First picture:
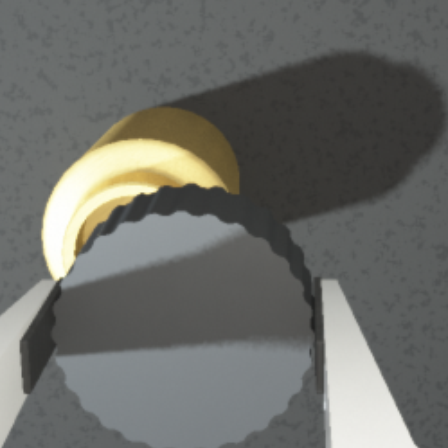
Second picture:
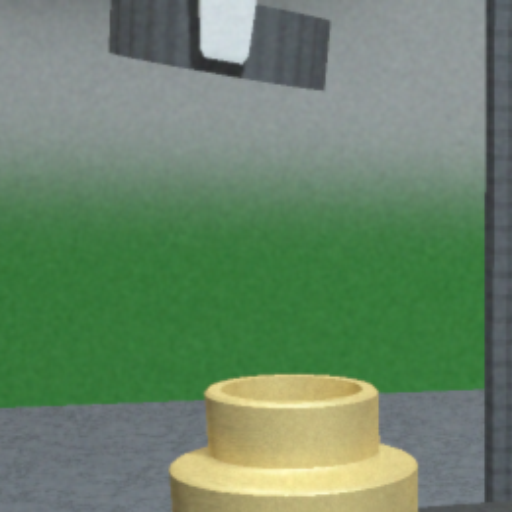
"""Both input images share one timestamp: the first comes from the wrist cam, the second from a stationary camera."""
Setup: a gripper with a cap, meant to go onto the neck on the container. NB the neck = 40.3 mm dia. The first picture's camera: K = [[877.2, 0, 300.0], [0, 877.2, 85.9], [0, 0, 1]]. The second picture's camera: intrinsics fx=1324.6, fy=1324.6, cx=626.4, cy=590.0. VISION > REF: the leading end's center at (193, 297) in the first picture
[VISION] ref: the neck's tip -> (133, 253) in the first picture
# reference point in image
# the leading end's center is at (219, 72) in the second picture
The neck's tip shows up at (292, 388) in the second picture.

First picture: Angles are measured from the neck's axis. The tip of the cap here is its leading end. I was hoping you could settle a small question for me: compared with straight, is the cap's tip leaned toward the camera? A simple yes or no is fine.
Yes
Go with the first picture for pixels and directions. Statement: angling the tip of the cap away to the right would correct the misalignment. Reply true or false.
false
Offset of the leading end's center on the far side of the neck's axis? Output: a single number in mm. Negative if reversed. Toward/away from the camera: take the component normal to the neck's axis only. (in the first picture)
-16.9
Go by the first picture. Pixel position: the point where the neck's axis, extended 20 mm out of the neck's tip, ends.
(124, 275)
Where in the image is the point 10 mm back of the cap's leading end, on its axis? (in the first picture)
(186, 321)
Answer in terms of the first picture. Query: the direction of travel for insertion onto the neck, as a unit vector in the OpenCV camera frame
[-0.07, -0.10, 0.99]
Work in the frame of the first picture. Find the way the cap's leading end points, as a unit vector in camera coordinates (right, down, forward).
[0.00, -0.22, 0.98]
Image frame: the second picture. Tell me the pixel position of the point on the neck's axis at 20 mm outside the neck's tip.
(288, 303)
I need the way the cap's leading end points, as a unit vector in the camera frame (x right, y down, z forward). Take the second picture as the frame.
[-0.17, 0.93, 0.34]
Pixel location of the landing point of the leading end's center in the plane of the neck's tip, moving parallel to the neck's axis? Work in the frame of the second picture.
(237, 375)
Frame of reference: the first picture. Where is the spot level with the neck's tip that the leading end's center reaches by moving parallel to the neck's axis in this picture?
(207, 212)
